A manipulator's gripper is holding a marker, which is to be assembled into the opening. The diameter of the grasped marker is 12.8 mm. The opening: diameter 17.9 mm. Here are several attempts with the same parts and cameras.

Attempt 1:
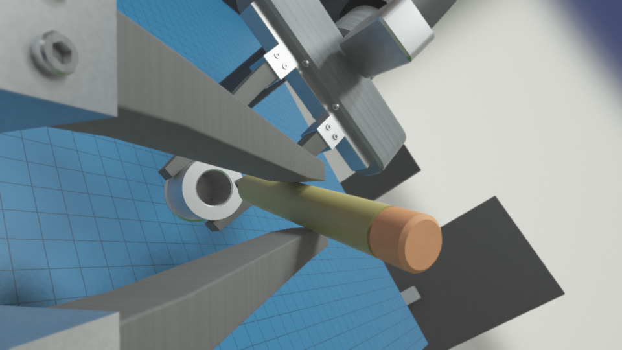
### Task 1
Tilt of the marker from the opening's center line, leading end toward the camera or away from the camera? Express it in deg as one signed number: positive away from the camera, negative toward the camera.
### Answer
2
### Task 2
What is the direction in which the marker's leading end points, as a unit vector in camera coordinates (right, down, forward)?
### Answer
[-0.52, -0.11, 0.85]
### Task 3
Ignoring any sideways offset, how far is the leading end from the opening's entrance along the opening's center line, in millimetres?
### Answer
29.6 mm

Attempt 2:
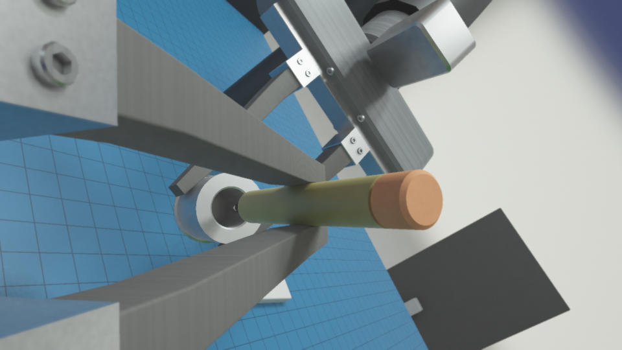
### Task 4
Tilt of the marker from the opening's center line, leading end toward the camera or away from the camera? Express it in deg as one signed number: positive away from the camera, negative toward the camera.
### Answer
0
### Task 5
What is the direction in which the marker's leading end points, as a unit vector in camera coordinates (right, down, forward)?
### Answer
[-0.52, 0.08, 0.85]
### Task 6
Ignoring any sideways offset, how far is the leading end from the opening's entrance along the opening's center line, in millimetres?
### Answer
3.7 mm

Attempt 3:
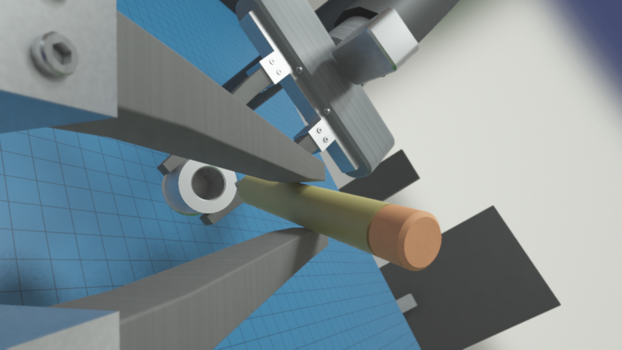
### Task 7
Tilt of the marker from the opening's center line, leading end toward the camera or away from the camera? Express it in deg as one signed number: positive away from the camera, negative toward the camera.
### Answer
2
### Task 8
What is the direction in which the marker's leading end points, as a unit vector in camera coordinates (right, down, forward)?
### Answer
[-0.51, -0.09, 0.85]
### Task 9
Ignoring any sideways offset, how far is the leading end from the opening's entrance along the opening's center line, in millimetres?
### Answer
45.4 mm

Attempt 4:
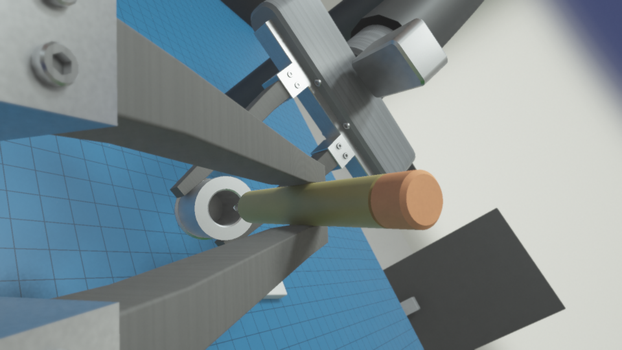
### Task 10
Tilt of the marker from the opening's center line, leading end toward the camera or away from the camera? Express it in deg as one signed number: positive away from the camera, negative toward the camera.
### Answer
0
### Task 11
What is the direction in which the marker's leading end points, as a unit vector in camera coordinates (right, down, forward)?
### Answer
[-0.52, 0.08, 0.85]
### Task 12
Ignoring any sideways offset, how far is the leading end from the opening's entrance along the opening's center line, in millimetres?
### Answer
26.5 mm

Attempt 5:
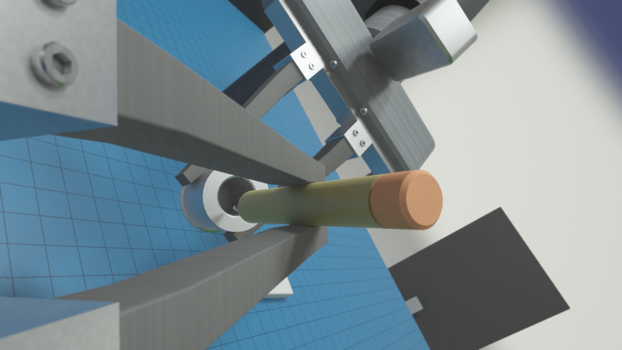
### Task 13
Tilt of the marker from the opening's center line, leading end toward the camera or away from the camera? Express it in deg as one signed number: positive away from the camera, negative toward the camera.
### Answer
0
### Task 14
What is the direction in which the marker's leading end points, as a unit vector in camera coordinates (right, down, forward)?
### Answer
[-0.52, 0.08, 0.85]
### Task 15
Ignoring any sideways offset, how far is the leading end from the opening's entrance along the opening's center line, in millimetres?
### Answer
5.0 mm

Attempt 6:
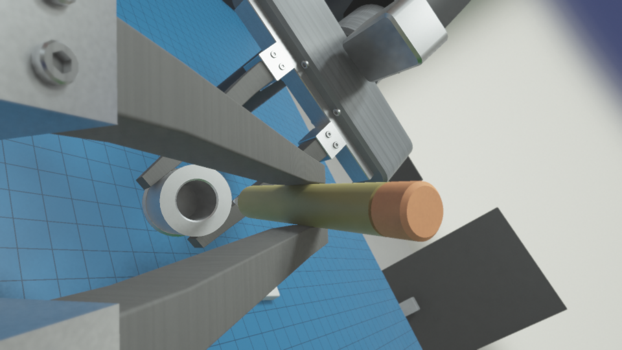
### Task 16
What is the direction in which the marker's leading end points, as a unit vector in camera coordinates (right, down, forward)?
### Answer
[-0.52, 0.03, 0.85]
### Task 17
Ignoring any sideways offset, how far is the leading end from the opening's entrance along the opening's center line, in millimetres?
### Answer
9.9 mm

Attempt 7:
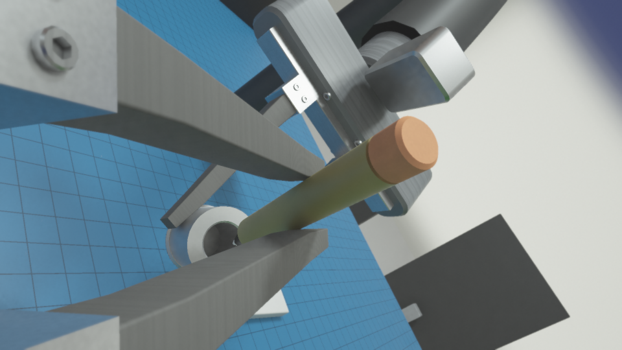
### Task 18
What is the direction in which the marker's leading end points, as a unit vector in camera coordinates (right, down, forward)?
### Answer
[-0.51, 0.33, 0.79]
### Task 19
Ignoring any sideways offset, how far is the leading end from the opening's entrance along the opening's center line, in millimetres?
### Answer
4.7 mm

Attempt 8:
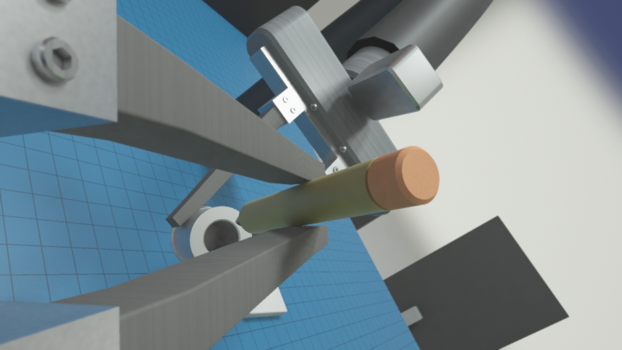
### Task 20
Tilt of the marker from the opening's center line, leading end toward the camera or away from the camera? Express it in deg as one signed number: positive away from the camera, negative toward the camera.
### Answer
1
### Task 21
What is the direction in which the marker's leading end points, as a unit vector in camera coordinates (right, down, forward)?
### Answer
[-0.51, 0.19, 0.84]
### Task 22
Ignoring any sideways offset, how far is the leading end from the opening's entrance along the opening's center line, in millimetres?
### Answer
27.9 mm
